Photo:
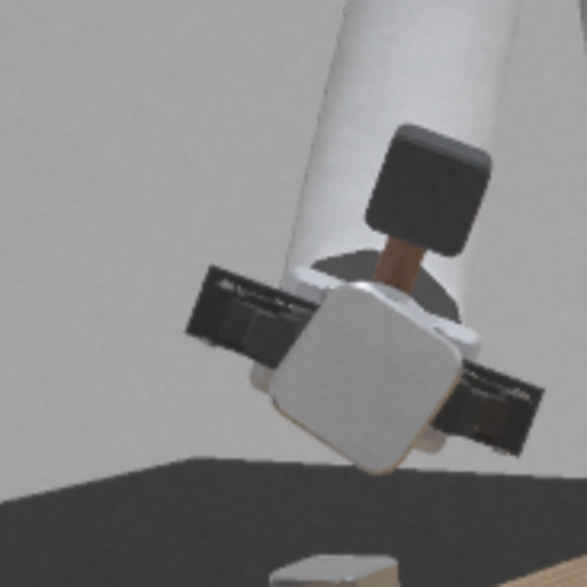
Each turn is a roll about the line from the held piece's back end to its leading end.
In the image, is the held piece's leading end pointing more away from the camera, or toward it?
Toward

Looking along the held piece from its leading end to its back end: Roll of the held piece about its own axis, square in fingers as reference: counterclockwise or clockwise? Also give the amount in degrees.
14 deg clockwise

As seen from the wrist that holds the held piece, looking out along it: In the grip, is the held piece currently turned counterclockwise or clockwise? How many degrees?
14 deg counterclockwise

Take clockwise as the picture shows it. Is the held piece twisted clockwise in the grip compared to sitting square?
Yes
